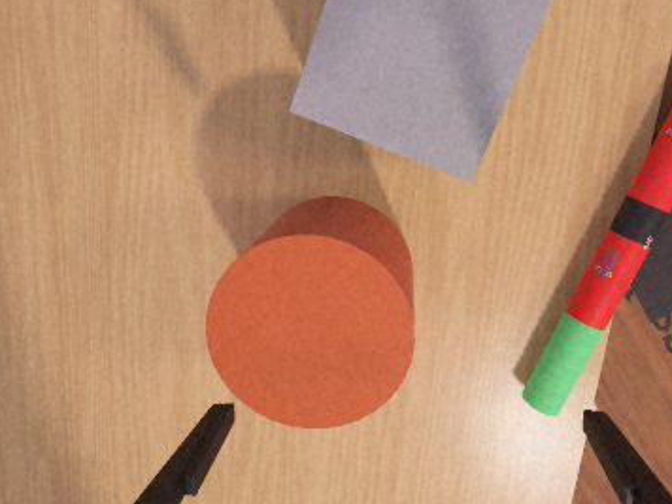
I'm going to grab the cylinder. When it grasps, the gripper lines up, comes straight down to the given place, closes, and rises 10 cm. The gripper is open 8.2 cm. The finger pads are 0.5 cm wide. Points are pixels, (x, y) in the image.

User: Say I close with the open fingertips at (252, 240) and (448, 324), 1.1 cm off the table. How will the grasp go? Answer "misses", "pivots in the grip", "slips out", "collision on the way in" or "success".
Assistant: success
